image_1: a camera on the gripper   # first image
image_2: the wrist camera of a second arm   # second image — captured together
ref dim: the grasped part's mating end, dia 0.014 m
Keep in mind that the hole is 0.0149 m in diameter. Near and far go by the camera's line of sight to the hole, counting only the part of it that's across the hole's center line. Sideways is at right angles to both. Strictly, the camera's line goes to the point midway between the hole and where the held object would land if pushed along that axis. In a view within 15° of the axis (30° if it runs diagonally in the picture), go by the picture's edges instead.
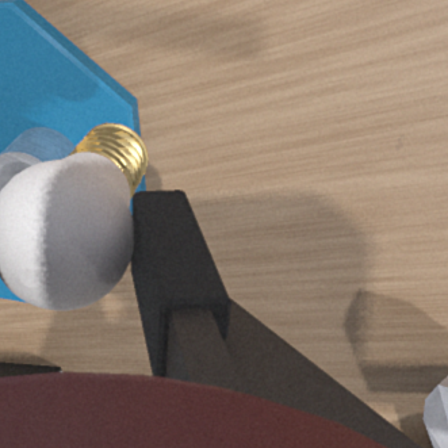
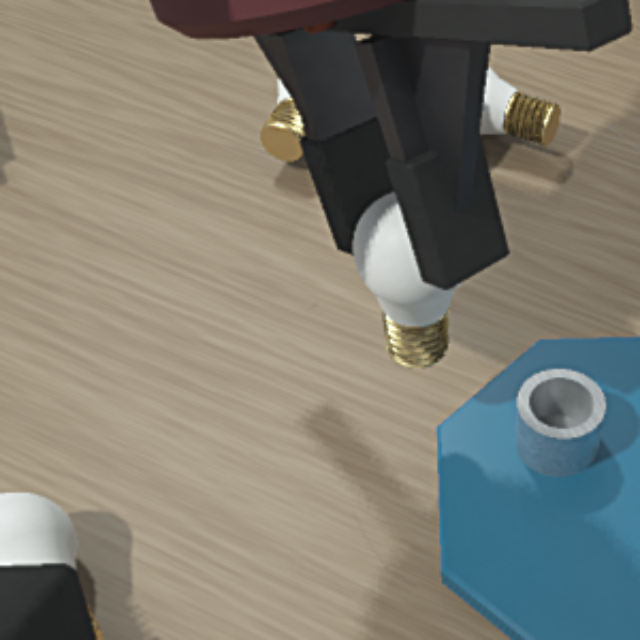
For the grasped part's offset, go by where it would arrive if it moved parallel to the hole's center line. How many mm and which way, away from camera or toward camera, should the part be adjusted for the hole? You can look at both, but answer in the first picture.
31.0 mm away from the camera.
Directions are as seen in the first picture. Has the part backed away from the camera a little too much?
No
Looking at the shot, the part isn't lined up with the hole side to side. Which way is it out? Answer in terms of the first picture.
Right
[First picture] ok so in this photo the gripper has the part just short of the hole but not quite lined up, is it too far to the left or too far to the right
too far to the right
